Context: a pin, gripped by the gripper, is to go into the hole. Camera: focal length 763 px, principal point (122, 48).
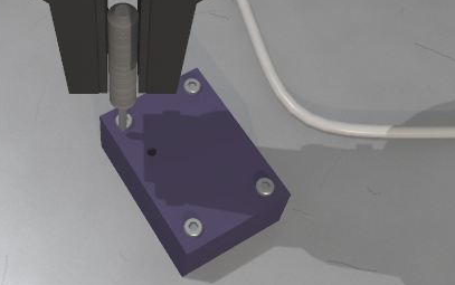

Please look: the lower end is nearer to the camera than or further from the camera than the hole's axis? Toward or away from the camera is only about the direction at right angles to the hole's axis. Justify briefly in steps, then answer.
Lower end at (122, 131), hole at (151, 151)
Gap along the axis ≈ 2.1 mm
Pushed straight in, it lands at (122, 134)
Its miss has a component of 16.1 px further from the camera
Scale that way ≈ 2.99 px/mm
Offset = 16.1 / 2.99 = 5.4 mm
=> Further
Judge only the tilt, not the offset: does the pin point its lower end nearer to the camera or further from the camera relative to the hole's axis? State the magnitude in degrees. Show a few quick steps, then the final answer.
If it were straight, the pin would be seen about 27° from end-on
It's seen about 27° from end-on
Its rear end leans 27 - 27 = 0°
=> 0°
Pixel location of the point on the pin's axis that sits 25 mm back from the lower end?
(122, 88)
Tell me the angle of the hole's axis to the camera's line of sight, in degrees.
26
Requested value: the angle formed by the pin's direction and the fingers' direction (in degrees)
0
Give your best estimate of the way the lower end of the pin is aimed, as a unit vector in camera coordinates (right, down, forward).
[0.00, 0.55, 0.83]
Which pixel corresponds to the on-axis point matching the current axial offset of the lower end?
(151, 148)
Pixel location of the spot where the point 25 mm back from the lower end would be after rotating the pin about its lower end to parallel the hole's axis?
(122, 88)
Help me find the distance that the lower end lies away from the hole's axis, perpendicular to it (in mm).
10.4
